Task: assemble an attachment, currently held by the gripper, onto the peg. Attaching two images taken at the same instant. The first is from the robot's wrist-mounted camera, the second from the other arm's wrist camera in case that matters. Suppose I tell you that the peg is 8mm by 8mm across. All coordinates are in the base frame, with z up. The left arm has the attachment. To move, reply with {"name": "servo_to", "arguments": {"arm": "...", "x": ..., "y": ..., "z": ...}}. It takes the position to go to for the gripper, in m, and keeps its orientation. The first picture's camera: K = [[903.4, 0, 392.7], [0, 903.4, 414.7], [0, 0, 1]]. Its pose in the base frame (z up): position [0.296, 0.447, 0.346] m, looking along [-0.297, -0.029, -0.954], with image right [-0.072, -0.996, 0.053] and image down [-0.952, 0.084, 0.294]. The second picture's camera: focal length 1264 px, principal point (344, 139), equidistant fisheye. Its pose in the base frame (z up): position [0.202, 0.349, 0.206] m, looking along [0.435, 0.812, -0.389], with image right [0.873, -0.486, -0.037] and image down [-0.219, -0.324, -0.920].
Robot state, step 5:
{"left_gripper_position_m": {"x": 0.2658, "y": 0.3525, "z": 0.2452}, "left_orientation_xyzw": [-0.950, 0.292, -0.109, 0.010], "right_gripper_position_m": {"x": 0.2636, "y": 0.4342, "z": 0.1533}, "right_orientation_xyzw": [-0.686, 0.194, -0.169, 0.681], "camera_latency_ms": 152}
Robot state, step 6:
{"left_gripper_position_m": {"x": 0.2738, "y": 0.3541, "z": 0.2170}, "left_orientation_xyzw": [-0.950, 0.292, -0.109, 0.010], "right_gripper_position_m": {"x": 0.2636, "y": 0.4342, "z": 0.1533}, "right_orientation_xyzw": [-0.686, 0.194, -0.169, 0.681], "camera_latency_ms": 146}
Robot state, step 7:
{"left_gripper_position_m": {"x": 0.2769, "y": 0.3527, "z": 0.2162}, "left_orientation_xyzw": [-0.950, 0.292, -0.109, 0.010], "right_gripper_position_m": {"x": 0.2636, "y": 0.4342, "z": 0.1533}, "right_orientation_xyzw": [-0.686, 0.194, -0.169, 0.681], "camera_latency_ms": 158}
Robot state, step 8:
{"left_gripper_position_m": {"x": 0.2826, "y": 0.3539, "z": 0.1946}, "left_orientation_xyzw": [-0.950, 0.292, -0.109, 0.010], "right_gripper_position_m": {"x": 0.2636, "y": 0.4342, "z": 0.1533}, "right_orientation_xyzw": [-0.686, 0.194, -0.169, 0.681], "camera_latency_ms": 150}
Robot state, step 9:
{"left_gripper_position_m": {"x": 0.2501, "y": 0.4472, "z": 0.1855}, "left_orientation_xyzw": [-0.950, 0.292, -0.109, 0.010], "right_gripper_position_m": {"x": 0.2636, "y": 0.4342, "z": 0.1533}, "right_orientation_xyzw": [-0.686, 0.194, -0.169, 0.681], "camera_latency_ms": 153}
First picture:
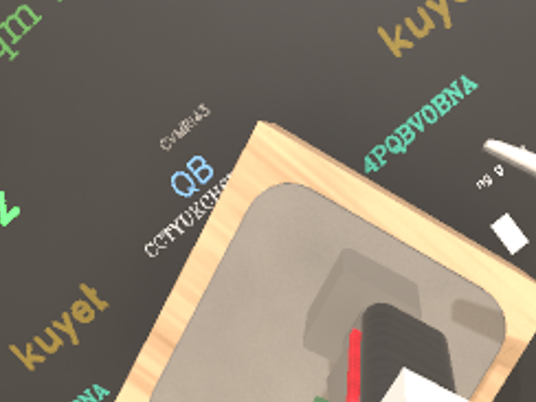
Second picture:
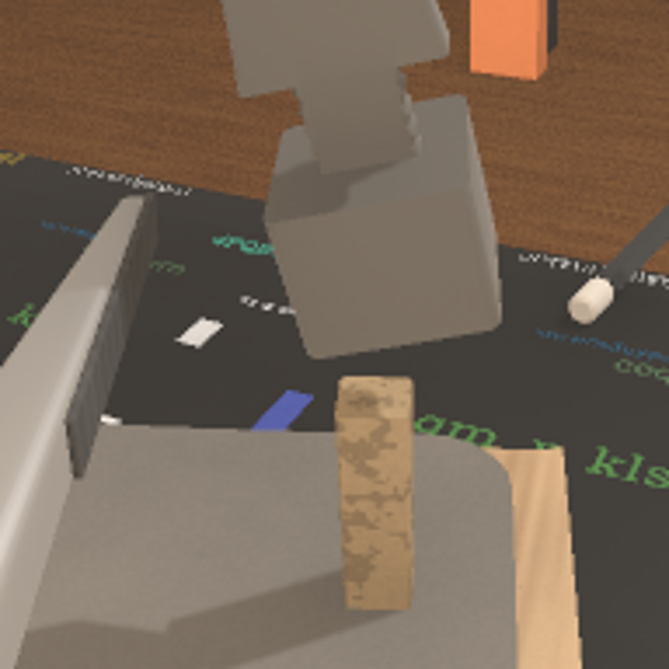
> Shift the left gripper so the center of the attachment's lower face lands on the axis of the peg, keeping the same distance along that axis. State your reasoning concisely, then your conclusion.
Now at {"x": 0.2501, "y": 0.4472, "z": 0.1855}
Move by {"x": -0.0023, "y": 0.0034, "z": 0.0000}
x: 0.2501 - 0.0023 = 0.2478
y: 0.4472 + 0.0034 = 0.4506
z: 0.1855 + 0.0000 = 0.1855
Answer: {"name": "servo_to", "arguments": {"arm": "left", "x": 0.2478, "y": 0.4506, "z": 0.1855}}
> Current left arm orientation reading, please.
[-0.950, 0.292, -0.109, 0.010]
